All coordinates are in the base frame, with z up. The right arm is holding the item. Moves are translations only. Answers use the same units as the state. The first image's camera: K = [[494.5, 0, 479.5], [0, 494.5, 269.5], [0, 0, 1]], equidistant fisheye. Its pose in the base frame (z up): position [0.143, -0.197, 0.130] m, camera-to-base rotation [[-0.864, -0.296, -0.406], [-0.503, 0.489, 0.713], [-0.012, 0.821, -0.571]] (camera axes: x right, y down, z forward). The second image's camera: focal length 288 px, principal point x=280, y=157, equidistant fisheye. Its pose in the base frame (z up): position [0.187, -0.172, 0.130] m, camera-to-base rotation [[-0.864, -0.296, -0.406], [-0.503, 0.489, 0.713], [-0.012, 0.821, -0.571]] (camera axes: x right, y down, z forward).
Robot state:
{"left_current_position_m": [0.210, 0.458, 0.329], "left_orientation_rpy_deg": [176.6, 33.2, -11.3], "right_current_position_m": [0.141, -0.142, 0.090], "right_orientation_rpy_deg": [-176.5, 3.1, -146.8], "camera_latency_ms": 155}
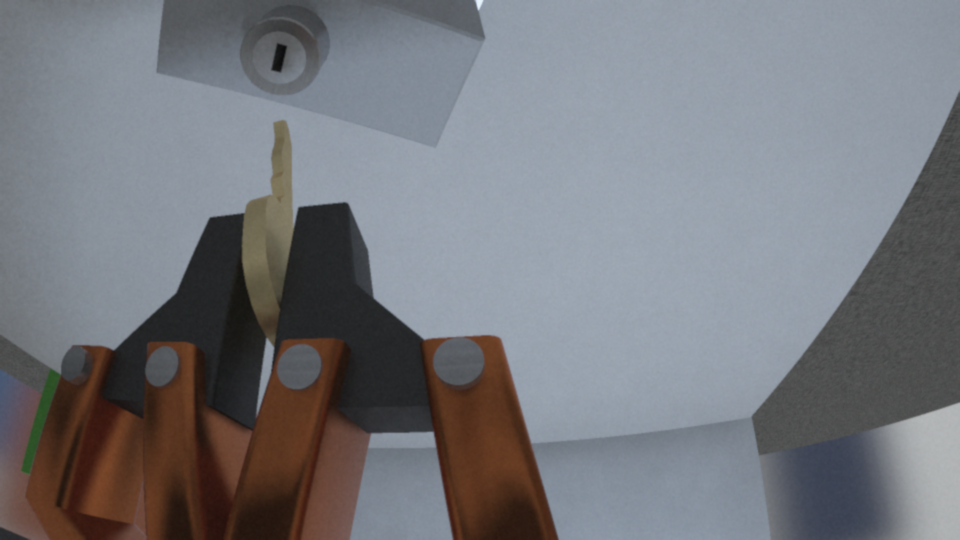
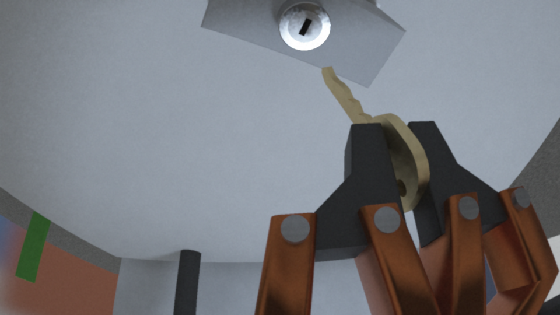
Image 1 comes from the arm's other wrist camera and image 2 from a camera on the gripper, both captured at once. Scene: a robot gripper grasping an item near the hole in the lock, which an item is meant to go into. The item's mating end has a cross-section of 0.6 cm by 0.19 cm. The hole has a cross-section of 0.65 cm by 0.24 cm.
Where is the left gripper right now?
[0.210, 0.458, 0.329]
